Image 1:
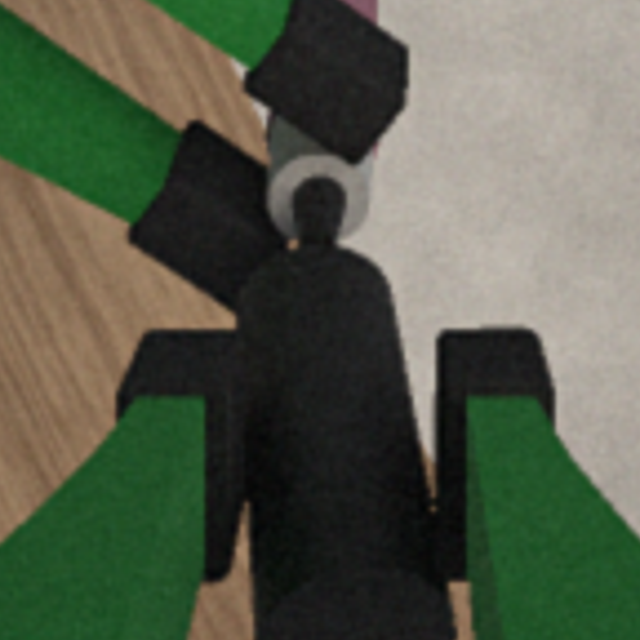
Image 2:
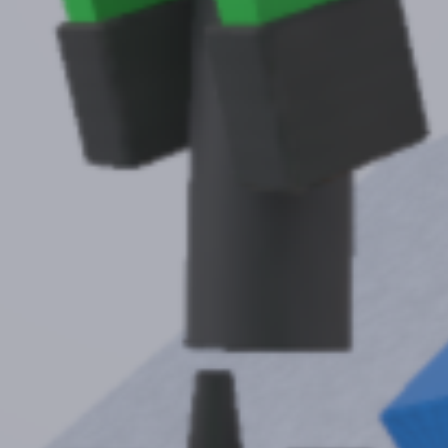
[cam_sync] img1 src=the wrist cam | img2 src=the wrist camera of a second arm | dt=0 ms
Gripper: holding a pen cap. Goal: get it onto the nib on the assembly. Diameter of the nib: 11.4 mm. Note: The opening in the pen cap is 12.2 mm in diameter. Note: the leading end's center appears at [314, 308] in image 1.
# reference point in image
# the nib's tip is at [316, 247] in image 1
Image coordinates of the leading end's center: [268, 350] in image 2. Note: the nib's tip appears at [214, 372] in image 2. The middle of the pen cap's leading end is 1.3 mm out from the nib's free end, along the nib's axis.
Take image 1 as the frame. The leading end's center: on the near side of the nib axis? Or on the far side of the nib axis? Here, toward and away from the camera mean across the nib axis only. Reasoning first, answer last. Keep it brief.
Image 1: leading end at [314, 308], nib at [316, 247]
Image 2: leading end at [268, 350], nib at [214, 372]
Let g be the gap along the axis, d the offset away from image 1's camera, and s the offset to the right in image 1
s ≈ 0.0 mm
In image 1 it looks 5.7 mm out along the axis: 0.49 g + 0.87 d = 5.7
In image 2 it looks 1.9 mm out along the axis: 0.98 g + 0.1 d + 0.17 s = 1.9
Solving: g = 1.3 mm, d = 5.8 mm
So: Far side
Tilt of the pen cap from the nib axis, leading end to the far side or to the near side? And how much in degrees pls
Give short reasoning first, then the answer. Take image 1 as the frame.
If it were straight, the pen cap would be seen about 31° from end-on
It's seen about 38° from end-on
Its back end leans 38 - 31 = 7° to the far side, so its leading end points to the near side
So: 7° to the near side
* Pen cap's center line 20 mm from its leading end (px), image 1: [333, 456]
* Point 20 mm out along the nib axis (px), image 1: [310, 365]
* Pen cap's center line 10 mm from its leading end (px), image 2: [269, 238]
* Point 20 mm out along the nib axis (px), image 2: [211, 146]
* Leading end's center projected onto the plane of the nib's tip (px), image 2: [268, 365]
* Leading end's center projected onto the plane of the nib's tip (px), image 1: [314, 301]
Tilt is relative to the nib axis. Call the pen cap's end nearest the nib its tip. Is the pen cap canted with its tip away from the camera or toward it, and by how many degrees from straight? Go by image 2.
Tip toward the camera, 9°
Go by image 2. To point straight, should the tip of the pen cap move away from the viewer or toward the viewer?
away
